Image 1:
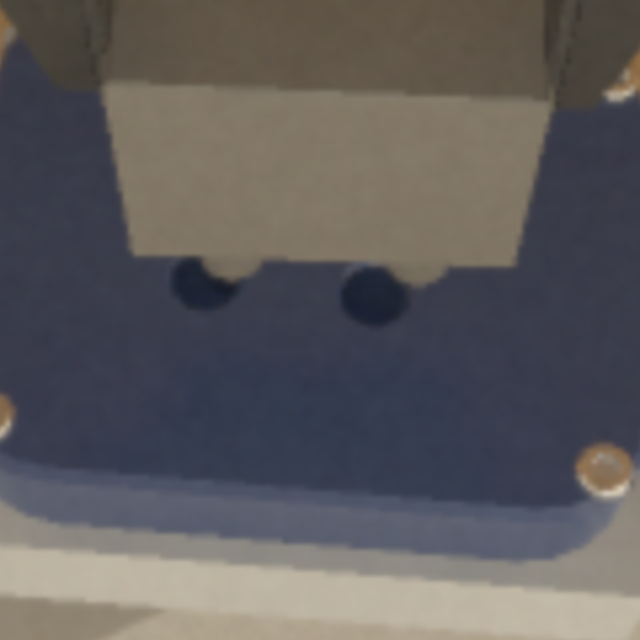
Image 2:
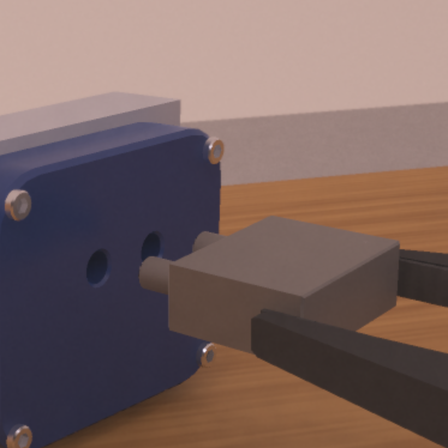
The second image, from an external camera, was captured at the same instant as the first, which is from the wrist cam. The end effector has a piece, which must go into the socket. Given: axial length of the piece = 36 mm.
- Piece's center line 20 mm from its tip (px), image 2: (267, 281)
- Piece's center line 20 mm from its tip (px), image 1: (328, 142)
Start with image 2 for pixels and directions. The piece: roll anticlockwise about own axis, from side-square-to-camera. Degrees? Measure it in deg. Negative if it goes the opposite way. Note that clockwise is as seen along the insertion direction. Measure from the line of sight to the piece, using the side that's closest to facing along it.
24
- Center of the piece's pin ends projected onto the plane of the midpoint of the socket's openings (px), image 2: (116, 245)
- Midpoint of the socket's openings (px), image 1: (290, 284)
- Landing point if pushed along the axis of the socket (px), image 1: (320, 318)
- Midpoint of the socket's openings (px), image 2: (126, 258)
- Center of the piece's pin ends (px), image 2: (173, 258)
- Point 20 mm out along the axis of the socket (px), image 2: (211, 279)
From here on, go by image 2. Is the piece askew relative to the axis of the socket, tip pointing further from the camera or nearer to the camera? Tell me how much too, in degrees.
Nearer, 1°
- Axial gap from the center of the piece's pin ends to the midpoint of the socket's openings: 1.39 cm
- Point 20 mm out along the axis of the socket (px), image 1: (292, 186)
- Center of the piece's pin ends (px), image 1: (324, 255)
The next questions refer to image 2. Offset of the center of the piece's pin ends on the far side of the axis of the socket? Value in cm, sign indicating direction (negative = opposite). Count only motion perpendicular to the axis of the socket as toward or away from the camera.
-0.45
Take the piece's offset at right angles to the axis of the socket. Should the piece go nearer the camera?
No
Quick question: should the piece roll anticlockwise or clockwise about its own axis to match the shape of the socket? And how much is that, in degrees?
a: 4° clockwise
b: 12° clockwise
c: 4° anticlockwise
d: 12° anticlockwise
a
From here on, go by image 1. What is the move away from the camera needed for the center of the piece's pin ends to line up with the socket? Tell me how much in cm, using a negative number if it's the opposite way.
0.37
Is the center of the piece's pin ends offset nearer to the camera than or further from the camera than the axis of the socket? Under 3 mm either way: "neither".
Nearer
